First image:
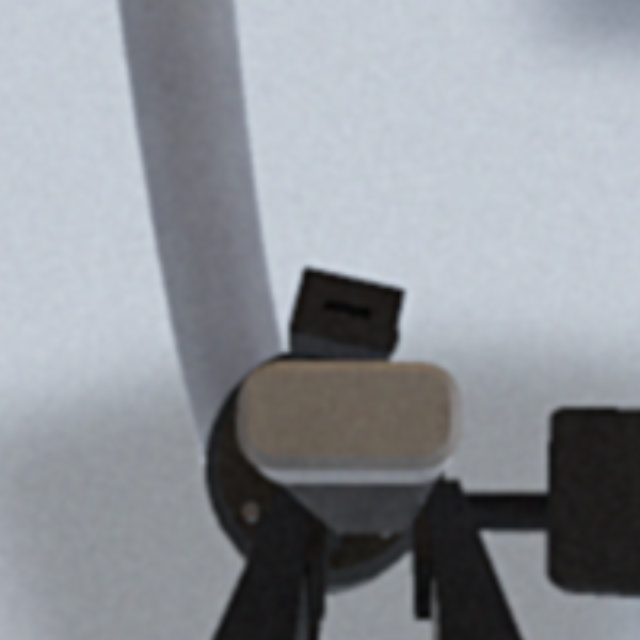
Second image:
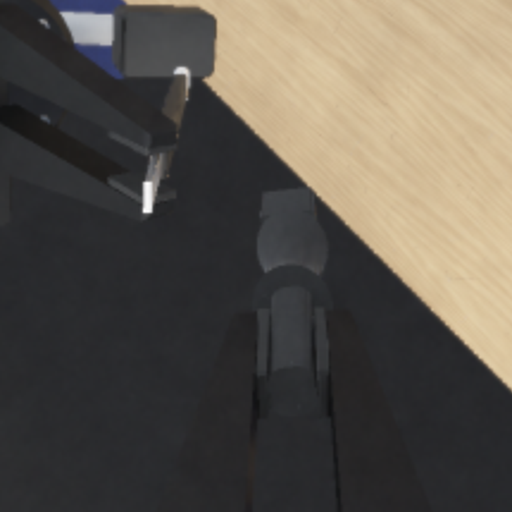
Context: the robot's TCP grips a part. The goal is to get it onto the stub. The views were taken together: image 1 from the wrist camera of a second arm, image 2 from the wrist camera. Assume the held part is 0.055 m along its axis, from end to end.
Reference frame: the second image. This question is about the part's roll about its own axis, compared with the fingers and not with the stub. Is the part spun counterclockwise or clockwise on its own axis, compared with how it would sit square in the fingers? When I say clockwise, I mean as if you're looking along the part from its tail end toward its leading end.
counterclockwise

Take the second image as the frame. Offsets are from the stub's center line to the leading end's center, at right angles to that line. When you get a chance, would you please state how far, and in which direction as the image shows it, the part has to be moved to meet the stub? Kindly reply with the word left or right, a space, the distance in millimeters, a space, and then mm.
left 33 mm

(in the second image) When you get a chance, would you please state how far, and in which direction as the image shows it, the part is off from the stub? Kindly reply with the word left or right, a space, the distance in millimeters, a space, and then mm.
right 33 mm

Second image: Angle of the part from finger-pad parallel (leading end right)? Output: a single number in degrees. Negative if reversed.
0

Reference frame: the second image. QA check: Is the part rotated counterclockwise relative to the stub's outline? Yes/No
Yes

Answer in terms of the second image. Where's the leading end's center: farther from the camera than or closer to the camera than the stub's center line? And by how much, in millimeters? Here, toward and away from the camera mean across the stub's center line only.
farther, 4 mm

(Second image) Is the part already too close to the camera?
No

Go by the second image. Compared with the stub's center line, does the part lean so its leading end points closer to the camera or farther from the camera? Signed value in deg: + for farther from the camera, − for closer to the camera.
-4

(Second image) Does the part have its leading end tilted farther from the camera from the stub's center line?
no
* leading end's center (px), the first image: x=347, y=309
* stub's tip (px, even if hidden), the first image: x=372, y=522
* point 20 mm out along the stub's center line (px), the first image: x=373, y=528
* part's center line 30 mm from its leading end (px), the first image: x=340, y=358
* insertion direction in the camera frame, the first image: [0.00, -0.32, -0.95]
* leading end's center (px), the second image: x=292, y=223
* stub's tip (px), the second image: x=147, y=197
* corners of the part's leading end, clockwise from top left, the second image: x=262, y=192, x=312, y=186, x=321, y=253, x=272, y=258
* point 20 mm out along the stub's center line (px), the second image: x=136, y=237
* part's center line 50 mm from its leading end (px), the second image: x=293, y=368
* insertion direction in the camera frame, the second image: [-0.07, -0.28, 0.96]
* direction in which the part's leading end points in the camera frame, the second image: [-0.01, -0.34, 0.94]
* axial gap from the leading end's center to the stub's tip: 1 mm
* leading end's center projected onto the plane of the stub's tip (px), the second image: x=291, y=221
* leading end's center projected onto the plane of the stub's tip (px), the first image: x=347, y=307
